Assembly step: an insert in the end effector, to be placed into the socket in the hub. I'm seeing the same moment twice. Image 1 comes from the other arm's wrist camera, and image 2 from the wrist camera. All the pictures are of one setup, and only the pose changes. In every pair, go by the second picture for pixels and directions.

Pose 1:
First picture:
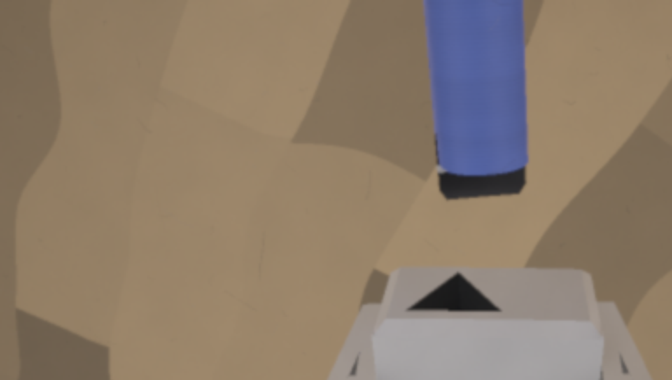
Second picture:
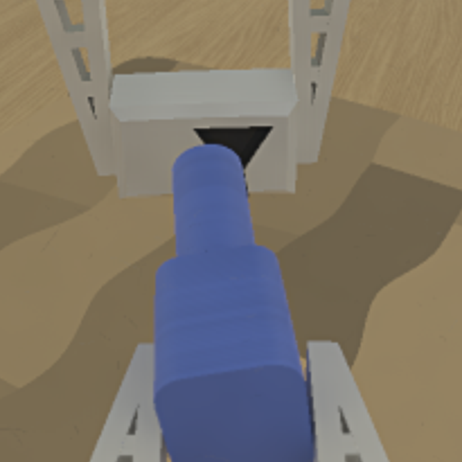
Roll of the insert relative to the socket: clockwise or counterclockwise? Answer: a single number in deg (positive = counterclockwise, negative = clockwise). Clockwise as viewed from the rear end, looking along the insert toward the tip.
+7.8
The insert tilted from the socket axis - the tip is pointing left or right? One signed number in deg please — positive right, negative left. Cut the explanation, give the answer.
-2.5
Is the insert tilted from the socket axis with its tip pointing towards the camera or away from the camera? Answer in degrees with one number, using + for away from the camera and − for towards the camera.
0.0
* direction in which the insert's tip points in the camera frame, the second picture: [-0.06, -0.77, 0.64]

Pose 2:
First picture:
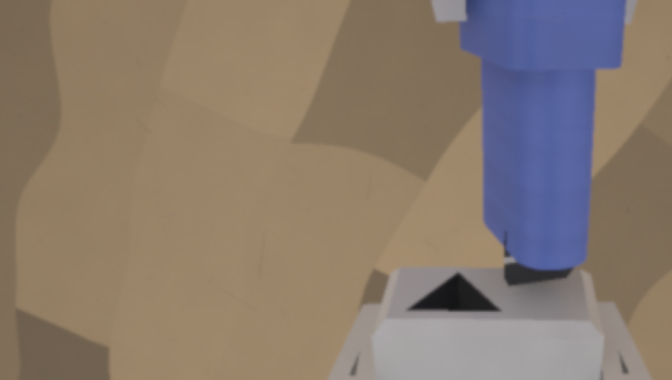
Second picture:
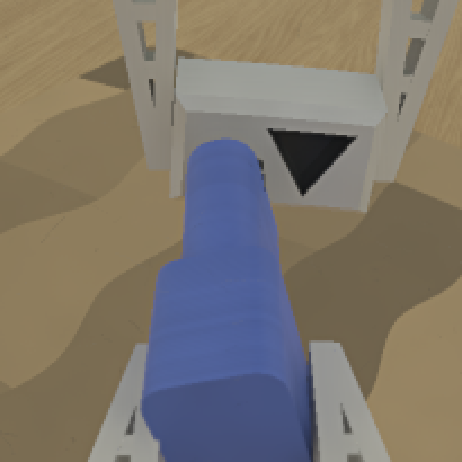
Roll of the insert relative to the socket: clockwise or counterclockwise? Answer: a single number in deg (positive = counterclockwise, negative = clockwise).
+19.2
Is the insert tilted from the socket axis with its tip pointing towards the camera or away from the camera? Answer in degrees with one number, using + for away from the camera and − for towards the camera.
-2.0
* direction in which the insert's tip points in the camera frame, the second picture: [0.02, -0.79, 0.61]

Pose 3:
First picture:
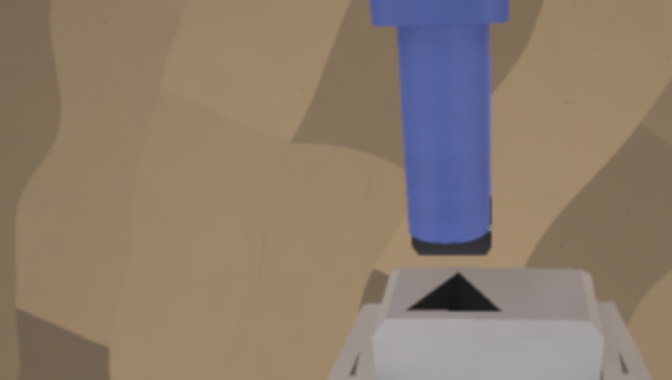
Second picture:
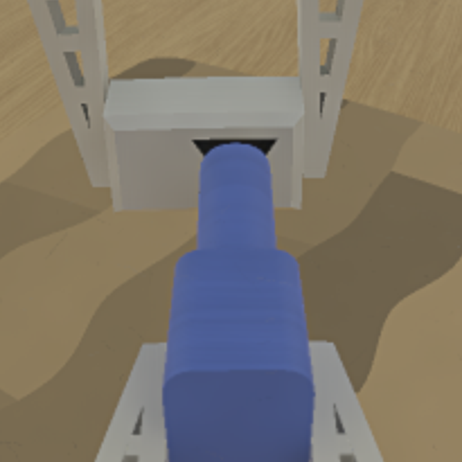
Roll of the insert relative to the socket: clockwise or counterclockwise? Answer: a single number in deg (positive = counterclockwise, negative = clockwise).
0.0
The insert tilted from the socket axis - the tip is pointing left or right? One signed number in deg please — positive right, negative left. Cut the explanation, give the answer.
-0.1
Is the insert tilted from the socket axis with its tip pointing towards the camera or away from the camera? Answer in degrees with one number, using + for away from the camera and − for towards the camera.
+0.2
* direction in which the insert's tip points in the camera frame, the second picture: [0.02, -0.77, 0.64]

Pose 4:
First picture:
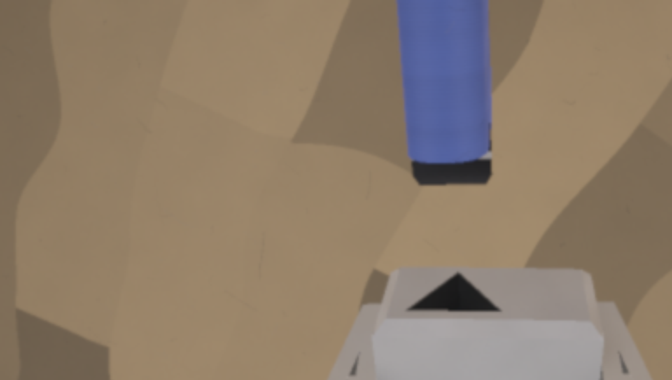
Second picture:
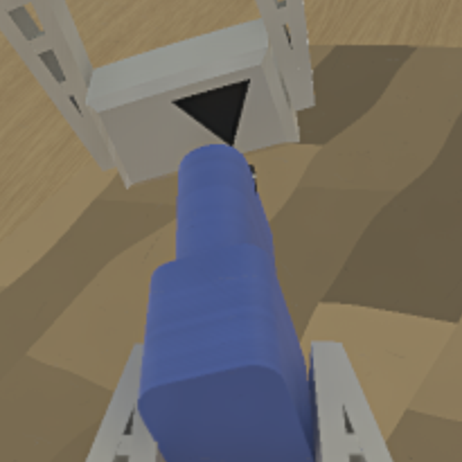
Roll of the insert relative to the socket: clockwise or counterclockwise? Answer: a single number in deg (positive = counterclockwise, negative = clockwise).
-1.0
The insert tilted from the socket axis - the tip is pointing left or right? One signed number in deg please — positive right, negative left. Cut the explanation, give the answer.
-1.4
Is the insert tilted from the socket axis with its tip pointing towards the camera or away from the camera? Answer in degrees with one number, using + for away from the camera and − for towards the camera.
-0.1
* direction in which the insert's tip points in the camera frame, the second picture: [-0.01, -0.77, 0.64]

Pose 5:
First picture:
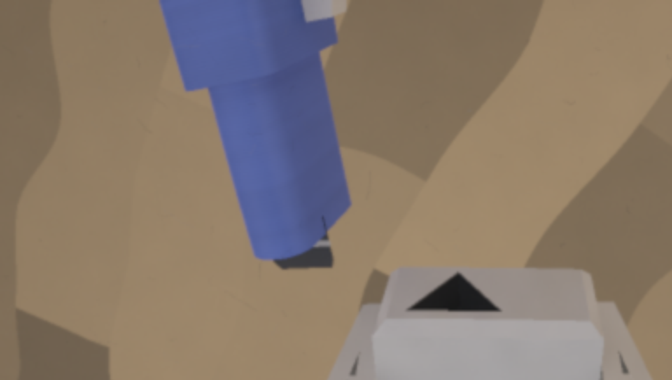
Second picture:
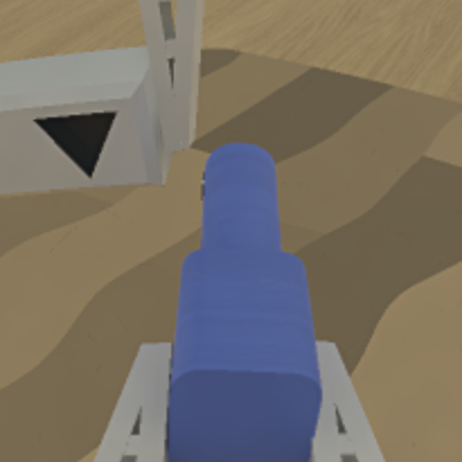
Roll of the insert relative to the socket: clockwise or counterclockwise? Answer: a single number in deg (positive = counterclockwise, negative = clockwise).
-10.5
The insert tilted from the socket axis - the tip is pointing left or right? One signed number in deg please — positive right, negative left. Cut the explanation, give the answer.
-6.0
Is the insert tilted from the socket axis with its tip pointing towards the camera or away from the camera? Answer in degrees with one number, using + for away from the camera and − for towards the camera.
+2.2
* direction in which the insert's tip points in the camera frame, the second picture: [0.02, -0.77, 0.64]
